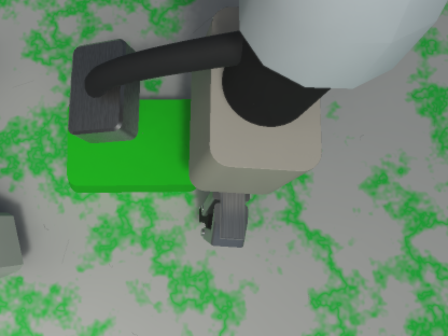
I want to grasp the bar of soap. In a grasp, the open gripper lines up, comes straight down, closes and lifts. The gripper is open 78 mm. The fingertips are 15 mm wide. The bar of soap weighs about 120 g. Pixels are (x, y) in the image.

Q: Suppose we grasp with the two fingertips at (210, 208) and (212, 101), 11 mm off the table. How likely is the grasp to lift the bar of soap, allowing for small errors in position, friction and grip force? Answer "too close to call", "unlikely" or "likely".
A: unlikely
